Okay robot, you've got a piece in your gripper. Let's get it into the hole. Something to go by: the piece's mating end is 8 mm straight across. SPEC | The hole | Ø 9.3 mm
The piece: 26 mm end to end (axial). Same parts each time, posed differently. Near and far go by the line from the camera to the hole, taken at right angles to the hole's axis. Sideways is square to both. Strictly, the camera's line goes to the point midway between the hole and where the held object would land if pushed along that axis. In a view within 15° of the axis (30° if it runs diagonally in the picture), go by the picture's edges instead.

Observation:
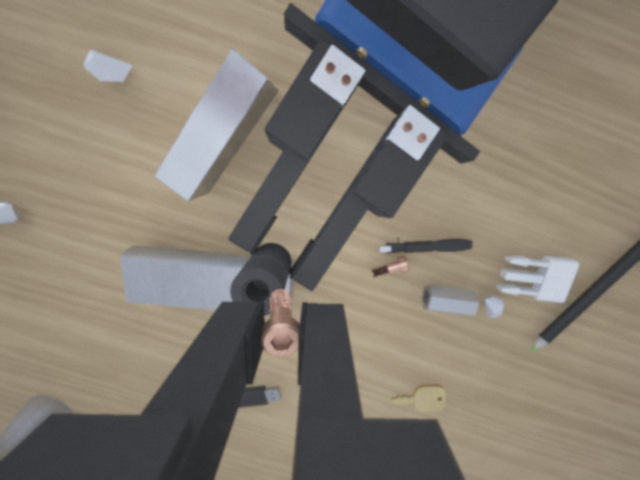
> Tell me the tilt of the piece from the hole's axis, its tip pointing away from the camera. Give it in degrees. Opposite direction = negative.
-2.7
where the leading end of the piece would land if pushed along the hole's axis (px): [281, 294]
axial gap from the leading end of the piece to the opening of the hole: 2.9 mm

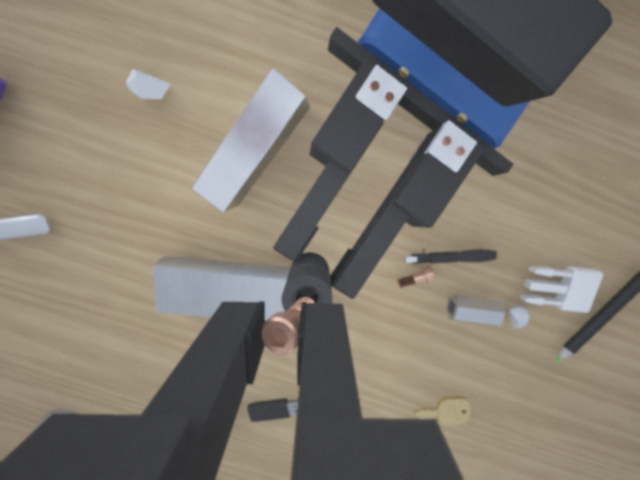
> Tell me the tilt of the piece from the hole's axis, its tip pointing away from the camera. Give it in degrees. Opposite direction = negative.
0.2
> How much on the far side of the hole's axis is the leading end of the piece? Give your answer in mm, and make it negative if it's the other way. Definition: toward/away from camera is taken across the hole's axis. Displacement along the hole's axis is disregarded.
0.3
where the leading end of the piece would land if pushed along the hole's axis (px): [307, 300]
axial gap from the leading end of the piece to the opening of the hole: 5.4 mm

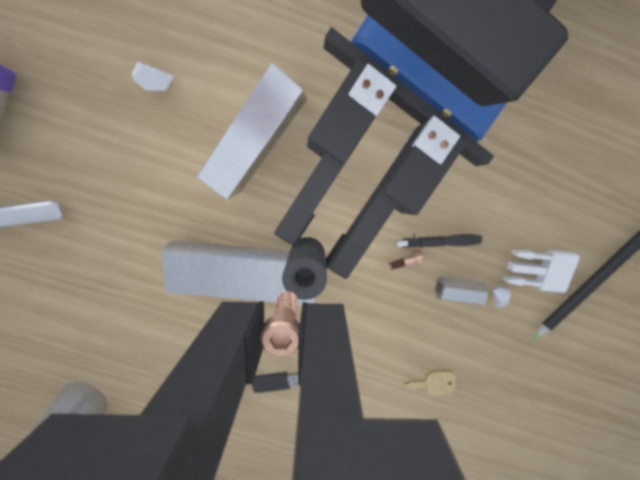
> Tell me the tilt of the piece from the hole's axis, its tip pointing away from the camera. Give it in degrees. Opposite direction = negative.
-1.9
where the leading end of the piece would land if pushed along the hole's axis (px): [292, 279]
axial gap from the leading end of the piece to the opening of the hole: 21.7 mm

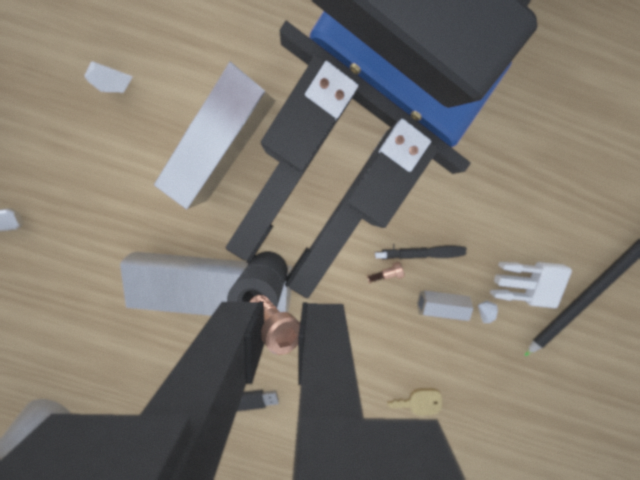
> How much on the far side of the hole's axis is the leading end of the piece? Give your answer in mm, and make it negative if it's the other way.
-4.1
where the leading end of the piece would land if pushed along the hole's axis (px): [262, 296]
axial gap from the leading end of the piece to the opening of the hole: 7.3 mm

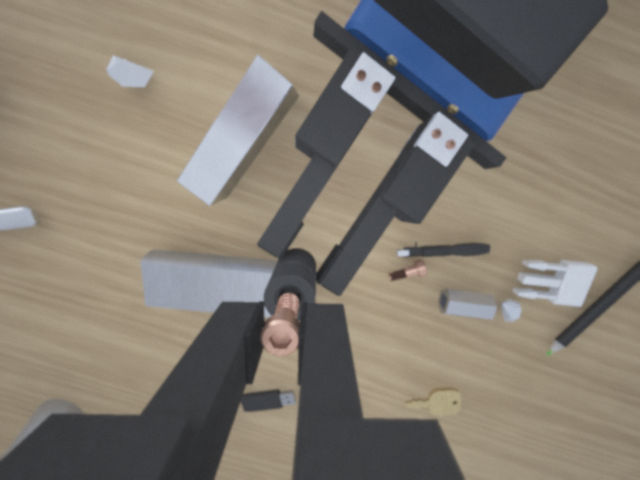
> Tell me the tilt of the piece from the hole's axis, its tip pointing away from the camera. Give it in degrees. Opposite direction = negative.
0.0
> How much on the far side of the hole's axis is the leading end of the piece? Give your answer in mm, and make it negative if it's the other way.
0.0
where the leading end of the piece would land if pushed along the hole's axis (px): [289, 299]
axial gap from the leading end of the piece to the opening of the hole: 2.4 mm

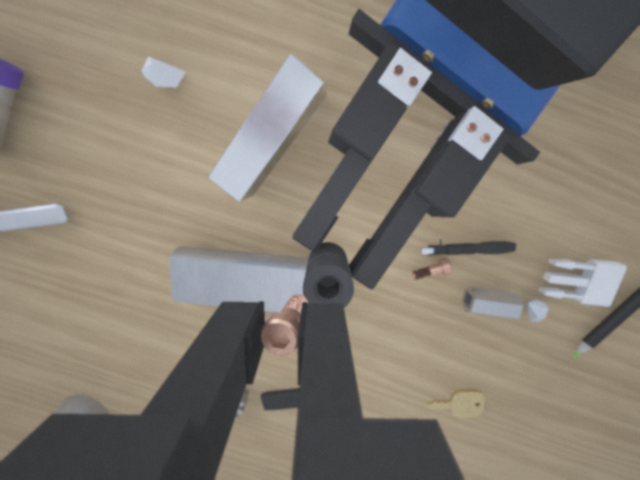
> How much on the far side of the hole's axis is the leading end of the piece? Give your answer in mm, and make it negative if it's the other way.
5.0
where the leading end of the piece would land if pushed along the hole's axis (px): [299, 298]
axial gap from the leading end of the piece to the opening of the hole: 4.8 mm

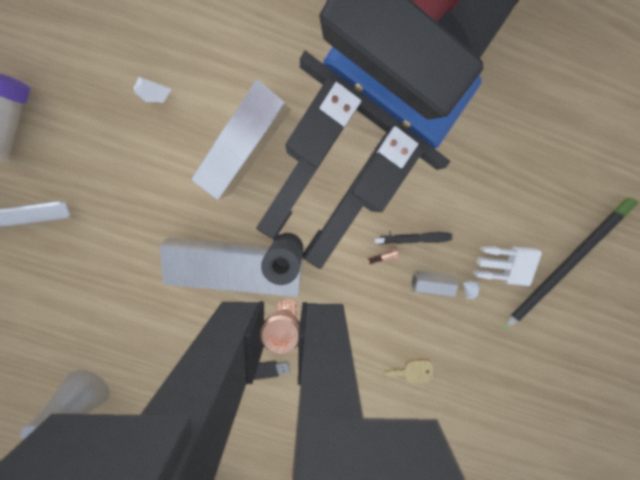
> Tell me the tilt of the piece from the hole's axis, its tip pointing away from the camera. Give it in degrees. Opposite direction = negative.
8.2
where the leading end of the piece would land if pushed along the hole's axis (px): [296, 270]
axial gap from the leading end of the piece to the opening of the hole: 44.4 mm
